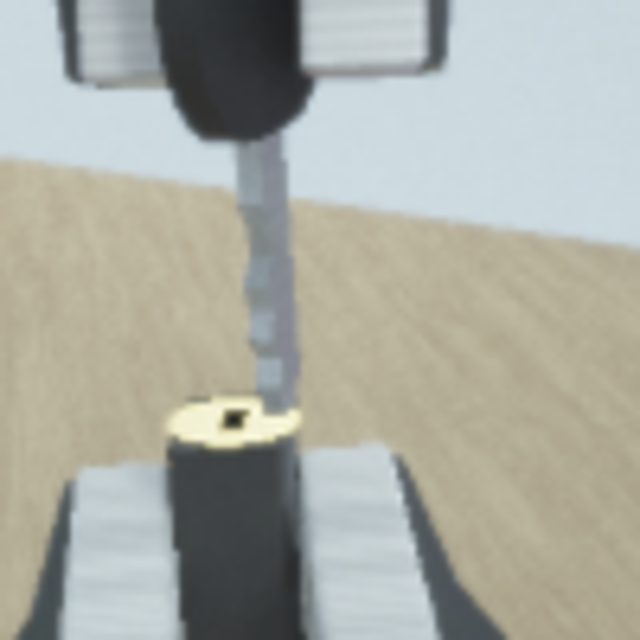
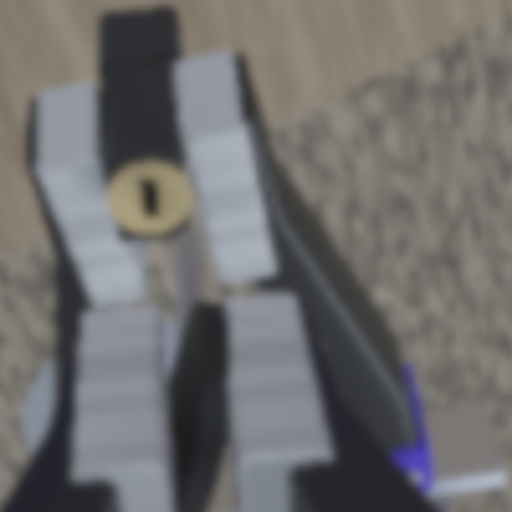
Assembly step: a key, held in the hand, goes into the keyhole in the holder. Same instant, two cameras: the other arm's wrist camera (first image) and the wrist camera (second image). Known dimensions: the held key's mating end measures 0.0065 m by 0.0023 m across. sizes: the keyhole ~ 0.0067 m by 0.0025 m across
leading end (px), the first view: (278, 412)
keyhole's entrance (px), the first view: (233, 420)
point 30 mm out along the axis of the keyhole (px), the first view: (217, 90)
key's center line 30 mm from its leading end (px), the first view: (252, 63)
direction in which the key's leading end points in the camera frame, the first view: [0.10, 0.90, 0.43]
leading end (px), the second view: (186, 236)
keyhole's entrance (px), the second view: (149, 198)
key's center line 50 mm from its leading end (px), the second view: (193, 496)
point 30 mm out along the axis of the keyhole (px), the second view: (157, 335)
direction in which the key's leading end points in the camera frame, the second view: [0.00, -0.71, 0.70]
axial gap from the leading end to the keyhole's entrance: 2.7 mm
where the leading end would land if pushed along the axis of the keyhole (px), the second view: (185, 225)
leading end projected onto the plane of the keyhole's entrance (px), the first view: (279, 440)

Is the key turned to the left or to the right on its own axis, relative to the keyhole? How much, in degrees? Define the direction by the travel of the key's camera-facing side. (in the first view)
Hard to tell from this view: probably between 27 degrees left and 6 degrees right. A closer look or another angle would help.

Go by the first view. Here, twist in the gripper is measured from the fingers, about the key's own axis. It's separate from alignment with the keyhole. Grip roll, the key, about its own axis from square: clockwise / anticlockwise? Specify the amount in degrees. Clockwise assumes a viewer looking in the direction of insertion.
Hard to tell from this view: probably between 38 degrees clockwise and 5 degrees clockwise. A closer look or another angle would help.

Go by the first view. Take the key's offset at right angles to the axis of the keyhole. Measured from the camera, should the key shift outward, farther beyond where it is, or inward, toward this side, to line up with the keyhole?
Outward

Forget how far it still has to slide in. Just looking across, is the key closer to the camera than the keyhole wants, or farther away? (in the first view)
closer

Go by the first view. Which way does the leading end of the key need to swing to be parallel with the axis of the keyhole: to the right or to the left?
left

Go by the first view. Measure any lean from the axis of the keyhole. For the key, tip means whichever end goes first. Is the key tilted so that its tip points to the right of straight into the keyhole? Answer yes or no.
yes
